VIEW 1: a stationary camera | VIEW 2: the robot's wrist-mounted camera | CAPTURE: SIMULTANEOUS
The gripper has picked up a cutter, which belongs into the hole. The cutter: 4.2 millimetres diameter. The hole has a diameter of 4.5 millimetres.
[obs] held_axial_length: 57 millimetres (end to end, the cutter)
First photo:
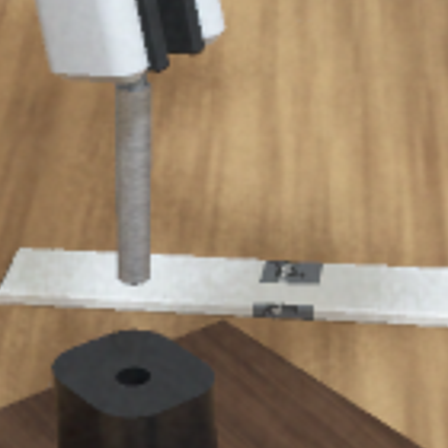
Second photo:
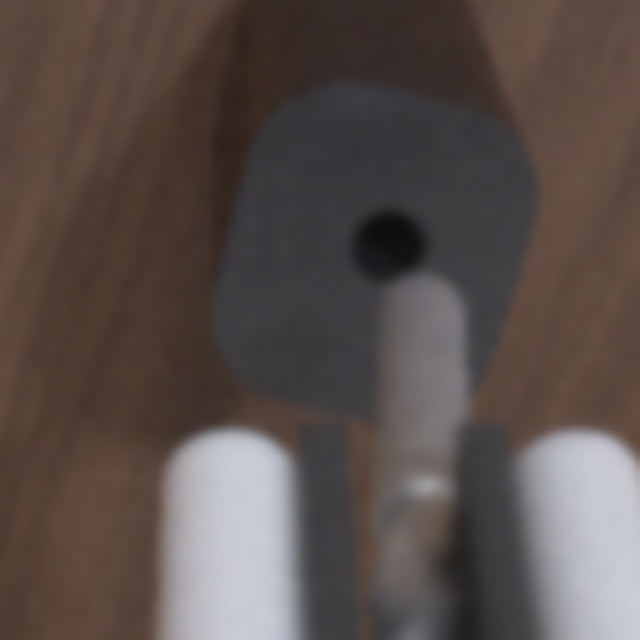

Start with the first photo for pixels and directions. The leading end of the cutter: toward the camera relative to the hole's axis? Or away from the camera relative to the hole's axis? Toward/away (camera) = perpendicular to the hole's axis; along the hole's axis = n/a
Toward
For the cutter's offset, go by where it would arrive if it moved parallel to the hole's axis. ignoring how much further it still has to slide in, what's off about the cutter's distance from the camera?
it's too close
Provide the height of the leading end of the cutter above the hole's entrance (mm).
14.9 mm
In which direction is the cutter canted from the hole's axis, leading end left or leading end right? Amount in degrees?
Left, 3 deg
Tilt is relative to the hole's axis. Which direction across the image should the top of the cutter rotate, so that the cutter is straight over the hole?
Left
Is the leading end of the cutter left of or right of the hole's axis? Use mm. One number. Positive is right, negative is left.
0.7
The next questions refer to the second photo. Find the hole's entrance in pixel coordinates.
[389, 246]
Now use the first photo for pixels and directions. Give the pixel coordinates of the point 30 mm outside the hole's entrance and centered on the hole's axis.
[121, 162]
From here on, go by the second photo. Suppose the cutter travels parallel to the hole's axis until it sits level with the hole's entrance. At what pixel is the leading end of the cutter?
[402, 219]
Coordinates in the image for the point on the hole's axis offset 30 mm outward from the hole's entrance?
[429, 460]
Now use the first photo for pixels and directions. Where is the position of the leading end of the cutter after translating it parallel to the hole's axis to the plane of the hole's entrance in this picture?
[139, 383]
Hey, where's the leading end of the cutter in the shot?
[133, 279]
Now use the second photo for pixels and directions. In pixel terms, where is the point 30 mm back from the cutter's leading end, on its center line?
[422, 576]
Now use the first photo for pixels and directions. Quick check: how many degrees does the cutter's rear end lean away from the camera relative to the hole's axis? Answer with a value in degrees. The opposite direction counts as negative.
3
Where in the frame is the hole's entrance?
[133, 376]
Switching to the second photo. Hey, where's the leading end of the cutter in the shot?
[421, 311]
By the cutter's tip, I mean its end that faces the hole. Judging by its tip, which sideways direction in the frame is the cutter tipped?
Right
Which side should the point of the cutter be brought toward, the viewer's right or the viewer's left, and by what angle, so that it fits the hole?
The viewer's left, 4°
